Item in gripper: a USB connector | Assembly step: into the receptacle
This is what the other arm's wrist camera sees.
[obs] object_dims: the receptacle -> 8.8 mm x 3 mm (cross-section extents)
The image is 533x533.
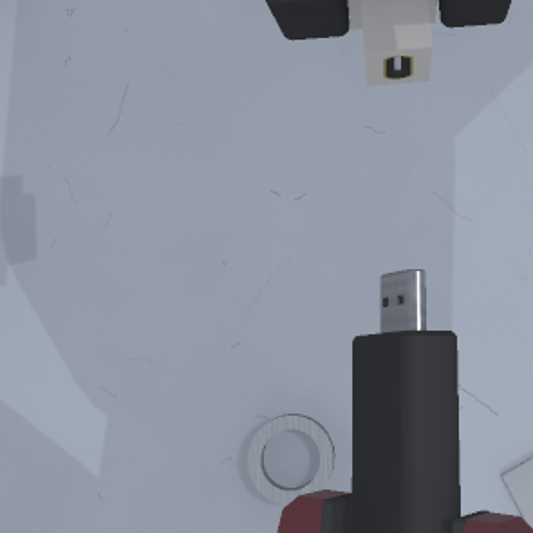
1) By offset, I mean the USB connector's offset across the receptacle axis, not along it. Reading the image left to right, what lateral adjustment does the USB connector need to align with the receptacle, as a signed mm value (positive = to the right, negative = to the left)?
+1.5 mm
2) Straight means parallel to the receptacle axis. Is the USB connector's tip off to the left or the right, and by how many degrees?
The right, 4°
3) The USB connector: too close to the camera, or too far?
Too far
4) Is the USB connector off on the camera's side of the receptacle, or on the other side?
the other side
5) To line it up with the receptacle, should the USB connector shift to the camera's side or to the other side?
the camera's side
